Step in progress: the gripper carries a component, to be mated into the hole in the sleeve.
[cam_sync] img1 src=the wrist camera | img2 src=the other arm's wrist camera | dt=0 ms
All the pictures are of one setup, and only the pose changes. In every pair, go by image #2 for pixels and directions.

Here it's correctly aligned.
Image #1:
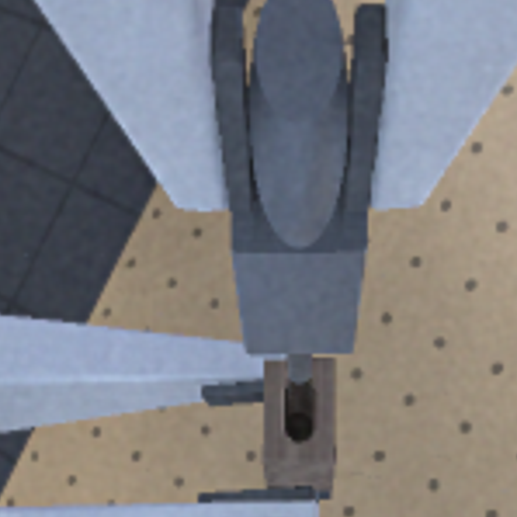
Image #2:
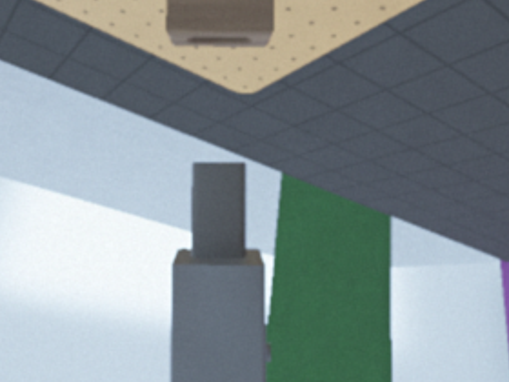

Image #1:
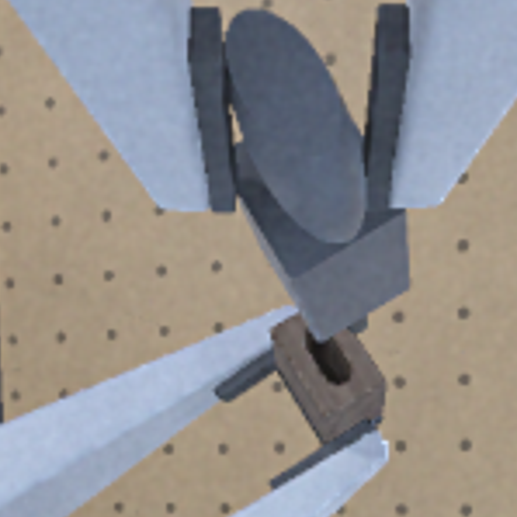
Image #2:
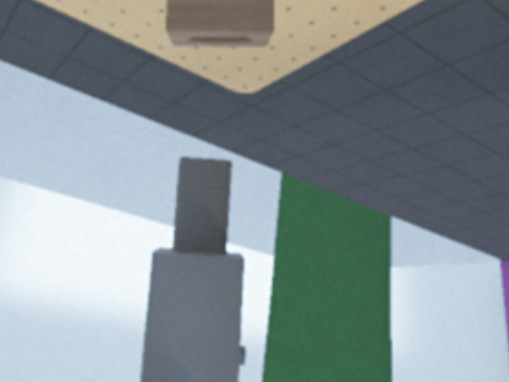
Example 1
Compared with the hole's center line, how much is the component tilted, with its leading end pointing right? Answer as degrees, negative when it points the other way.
+3.6
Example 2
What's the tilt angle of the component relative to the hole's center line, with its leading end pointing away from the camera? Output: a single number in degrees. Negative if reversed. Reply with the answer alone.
+7.6
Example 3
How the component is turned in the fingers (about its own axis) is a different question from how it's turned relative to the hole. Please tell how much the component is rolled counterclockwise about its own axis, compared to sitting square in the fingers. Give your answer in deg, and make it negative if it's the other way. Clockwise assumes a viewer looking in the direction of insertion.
+29.9
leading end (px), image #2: [205, 159]
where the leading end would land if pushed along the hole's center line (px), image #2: [206, 43]
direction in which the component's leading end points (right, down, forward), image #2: [0.07, -0.98, 0.19]

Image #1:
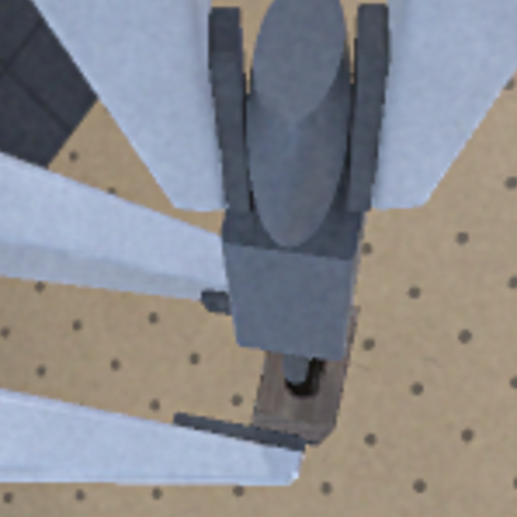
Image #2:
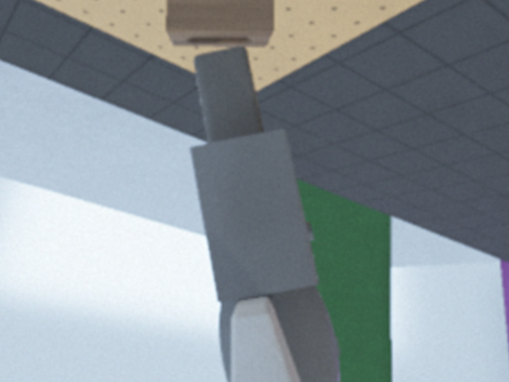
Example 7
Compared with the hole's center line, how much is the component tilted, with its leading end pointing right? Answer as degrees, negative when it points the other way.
-11.0
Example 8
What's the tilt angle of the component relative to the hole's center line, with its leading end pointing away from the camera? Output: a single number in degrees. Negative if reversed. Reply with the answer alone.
+7.8
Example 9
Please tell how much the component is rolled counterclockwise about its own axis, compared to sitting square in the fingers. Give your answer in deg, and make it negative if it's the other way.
-9.6
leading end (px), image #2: [219, 52]
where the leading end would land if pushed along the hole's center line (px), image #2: [219, 38]
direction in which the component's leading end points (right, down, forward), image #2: [-0.18, -0.96, 0.19]

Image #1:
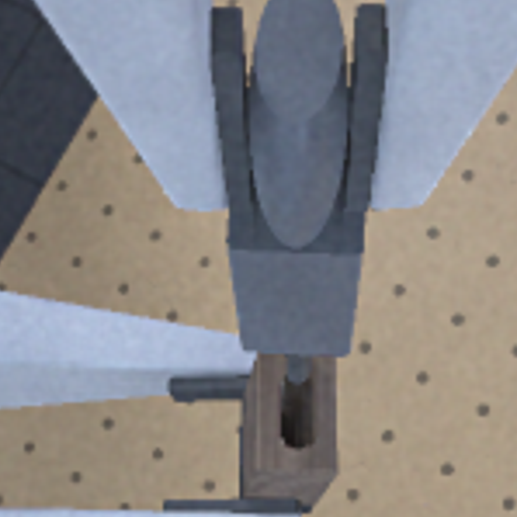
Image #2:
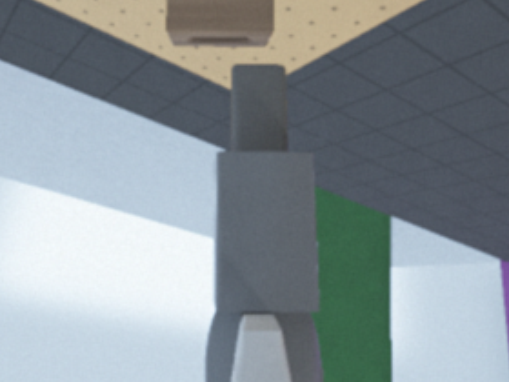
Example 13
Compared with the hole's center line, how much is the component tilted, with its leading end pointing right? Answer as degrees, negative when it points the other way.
-0.5
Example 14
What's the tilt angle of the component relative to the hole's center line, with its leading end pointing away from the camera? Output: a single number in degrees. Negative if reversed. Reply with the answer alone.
+9.6
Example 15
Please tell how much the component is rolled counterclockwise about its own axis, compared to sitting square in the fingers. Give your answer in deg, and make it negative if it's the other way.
-3.3
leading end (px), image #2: [258, 66]
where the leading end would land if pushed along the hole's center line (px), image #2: [258, 40]
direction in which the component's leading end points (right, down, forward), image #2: [0.01, -0.97, 0.22]

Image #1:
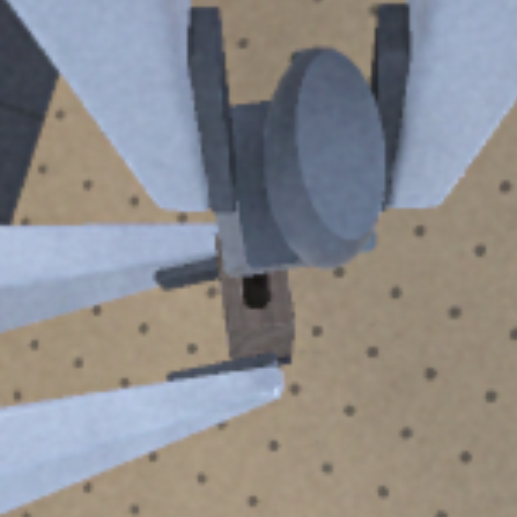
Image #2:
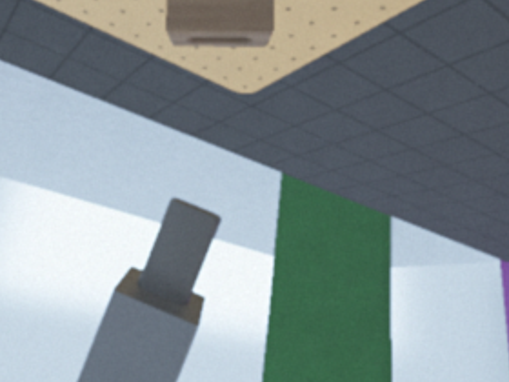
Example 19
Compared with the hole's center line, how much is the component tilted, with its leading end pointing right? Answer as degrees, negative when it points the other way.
+21.2
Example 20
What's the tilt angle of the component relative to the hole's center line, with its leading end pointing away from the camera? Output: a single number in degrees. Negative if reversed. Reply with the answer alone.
-5.4
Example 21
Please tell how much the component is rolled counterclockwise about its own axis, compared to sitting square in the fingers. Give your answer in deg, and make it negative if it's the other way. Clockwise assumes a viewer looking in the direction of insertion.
+8.5
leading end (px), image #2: [196, 207]
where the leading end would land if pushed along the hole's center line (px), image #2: [198, 39]
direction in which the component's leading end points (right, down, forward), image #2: [0.37, -0.93, -0.03]
